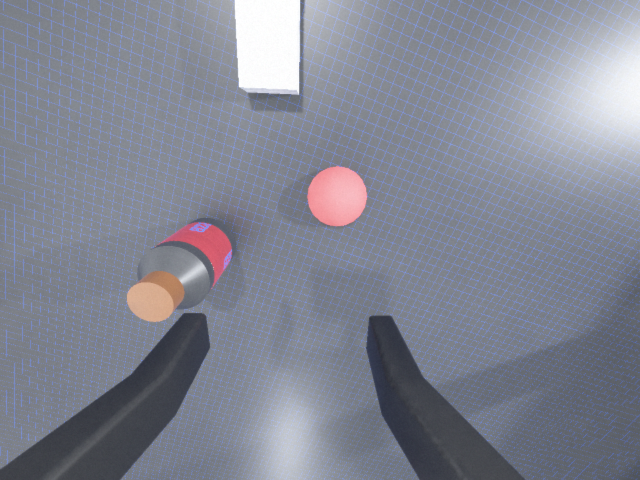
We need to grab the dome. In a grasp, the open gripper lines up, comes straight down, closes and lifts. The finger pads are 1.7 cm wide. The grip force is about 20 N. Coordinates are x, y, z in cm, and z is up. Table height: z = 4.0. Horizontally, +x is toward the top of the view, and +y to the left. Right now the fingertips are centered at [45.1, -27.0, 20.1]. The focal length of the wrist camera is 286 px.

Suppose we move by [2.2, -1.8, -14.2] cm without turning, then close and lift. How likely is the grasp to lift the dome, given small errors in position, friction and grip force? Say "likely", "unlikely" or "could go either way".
unlikely
